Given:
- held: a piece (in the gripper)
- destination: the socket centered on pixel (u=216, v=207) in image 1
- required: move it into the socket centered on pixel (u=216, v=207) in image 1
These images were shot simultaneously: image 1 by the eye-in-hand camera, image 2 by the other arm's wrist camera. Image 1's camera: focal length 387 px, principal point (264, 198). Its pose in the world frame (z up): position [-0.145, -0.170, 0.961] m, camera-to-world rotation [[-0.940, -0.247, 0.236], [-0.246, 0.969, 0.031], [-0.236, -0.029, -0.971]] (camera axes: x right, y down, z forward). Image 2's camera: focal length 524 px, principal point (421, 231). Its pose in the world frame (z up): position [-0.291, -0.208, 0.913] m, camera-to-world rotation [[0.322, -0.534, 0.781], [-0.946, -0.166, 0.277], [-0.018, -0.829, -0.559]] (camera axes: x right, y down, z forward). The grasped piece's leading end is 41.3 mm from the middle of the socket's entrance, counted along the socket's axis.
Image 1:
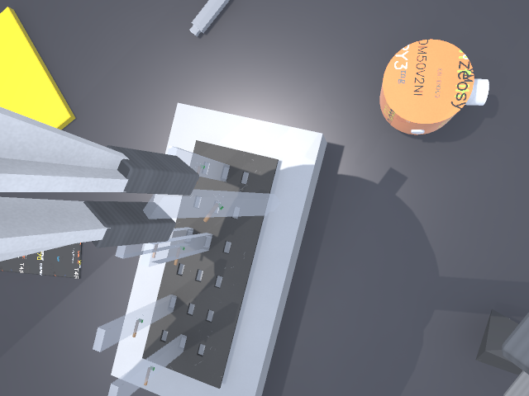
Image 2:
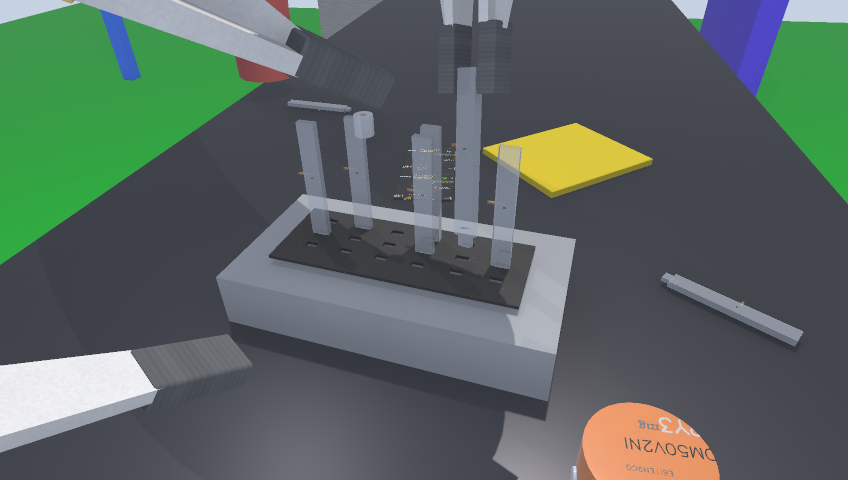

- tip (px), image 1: (275, 204)
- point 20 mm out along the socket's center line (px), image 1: (203, 207)
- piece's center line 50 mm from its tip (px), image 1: (206, 203)
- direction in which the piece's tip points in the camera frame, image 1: [0.54, 0.02, 0.84]
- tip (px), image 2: (465, 246)
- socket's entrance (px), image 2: (461, 258)
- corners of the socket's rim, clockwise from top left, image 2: (456, 255), (469, 257), (467, 261), (454, 258)
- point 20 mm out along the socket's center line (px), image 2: (462, 228)
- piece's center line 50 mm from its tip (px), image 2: (468, 131)
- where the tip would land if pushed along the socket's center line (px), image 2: (462, 314)
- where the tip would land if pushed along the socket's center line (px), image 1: (290, 205)
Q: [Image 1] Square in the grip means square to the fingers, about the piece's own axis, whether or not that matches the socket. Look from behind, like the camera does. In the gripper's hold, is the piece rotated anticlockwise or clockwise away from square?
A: It's rotated clockwise by 10 degrees.
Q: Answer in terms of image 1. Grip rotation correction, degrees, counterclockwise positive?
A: +10°
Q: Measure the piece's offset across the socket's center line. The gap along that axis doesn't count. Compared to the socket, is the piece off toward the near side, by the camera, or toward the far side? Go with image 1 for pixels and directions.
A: Toward the near side, 46 mm.
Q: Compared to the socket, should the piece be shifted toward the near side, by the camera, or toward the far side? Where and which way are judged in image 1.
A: Toward the far side, 46 mm.
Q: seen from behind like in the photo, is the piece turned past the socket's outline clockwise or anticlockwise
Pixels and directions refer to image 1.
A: clockwise
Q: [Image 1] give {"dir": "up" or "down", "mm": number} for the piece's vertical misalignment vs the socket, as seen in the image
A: {"dir": "up", "mm": 2}
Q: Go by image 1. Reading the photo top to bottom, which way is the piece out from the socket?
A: Toward the top
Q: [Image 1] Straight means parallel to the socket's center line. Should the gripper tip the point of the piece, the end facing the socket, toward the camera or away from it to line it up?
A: Away from it
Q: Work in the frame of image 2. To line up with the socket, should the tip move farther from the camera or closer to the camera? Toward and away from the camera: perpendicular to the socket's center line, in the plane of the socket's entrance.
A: farther
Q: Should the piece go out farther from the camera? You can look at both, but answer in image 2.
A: Yes
